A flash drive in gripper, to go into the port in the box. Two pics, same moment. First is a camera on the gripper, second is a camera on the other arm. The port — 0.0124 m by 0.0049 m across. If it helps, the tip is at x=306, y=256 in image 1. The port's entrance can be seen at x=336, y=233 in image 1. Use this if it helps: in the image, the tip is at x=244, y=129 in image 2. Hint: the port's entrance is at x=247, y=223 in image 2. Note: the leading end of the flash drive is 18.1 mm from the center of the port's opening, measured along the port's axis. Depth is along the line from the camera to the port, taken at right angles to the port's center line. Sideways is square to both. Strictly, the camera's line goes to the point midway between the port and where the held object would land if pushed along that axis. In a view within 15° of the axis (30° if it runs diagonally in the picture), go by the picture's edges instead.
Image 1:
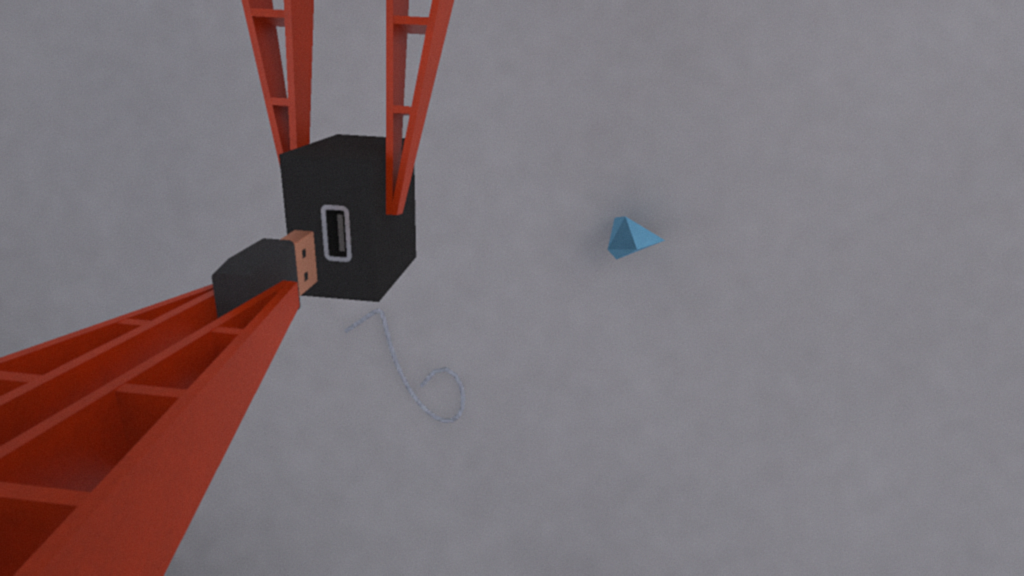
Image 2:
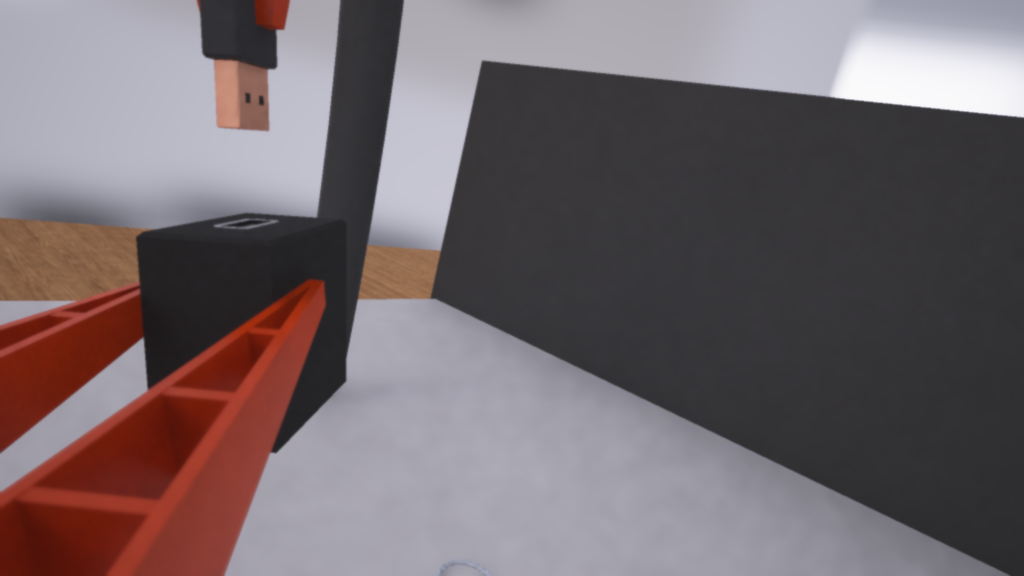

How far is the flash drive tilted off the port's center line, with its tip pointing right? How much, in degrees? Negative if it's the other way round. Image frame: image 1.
0
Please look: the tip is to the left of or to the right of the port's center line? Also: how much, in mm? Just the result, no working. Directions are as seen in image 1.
0.0 mm
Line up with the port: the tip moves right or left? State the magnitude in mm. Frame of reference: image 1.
0.0 mm
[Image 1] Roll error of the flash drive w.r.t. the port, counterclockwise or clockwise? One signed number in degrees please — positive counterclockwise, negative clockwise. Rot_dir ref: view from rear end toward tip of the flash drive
0
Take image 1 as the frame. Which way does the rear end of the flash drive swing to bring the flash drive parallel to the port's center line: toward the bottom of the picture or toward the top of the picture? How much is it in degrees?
0 degrees
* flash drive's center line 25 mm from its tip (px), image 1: x=250, y=297
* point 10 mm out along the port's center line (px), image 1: x=320, y=245
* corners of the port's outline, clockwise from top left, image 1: x=325, y=209, x=344, y=210, x=347, y=257, x=328, y=256
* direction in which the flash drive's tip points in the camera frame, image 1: [0.12, -0.37, 0.92]
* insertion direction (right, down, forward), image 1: [0.12, -0.37, 0.92]
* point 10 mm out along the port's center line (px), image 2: x=245, y=172
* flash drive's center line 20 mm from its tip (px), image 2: x=240, y=18
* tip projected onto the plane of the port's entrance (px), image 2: x=247, y=223
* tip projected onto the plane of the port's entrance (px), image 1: x=336, y=233
